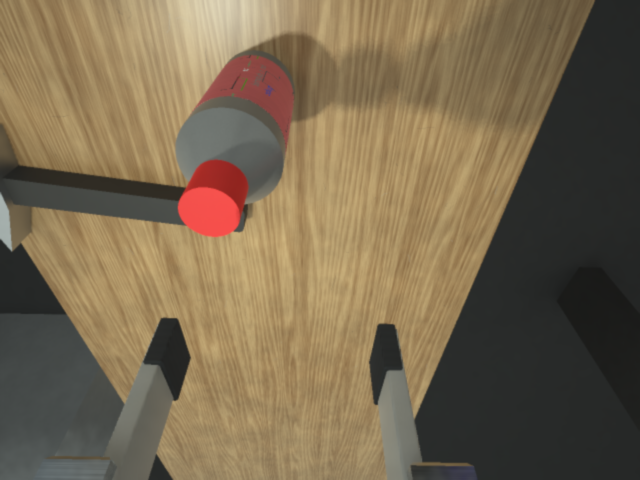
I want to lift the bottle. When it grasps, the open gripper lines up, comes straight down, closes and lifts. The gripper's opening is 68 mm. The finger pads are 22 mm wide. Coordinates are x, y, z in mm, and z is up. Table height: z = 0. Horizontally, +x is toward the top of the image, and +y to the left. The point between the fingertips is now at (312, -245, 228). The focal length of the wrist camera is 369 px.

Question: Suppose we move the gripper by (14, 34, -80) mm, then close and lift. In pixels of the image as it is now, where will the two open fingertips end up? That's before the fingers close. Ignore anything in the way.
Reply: (155, 187) and (290, 192)

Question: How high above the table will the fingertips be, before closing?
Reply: 148 mm

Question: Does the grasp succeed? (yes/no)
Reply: yes

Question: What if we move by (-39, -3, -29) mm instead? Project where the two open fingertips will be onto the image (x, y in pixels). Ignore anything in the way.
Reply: (226, 336) and (364, 340)

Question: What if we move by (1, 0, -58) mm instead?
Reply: (219, 234) and (360, 239)
